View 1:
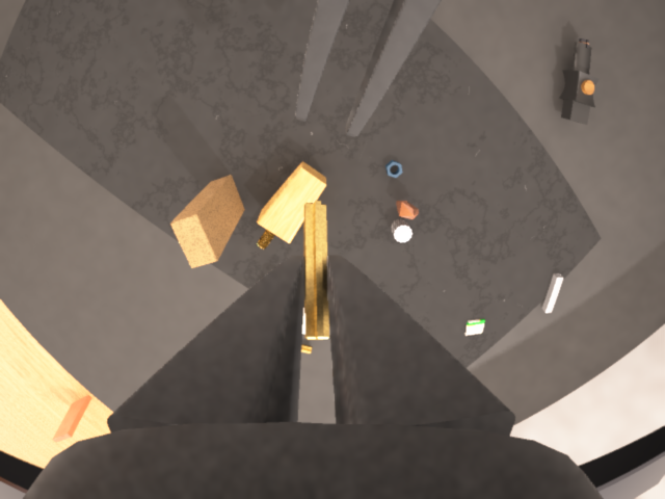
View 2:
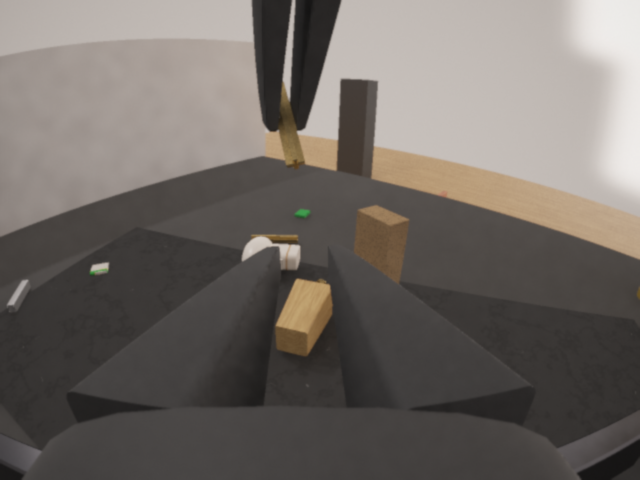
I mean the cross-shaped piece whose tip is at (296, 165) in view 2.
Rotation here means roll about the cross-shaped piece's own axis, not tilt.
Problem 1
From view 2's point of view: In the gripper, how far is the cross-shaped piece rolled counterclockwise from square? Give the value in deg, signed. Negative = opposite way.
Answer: 17
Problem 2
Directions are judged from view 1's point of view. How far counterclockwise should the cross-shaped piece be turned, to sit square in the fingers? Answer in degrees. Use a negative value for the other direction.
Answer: 17
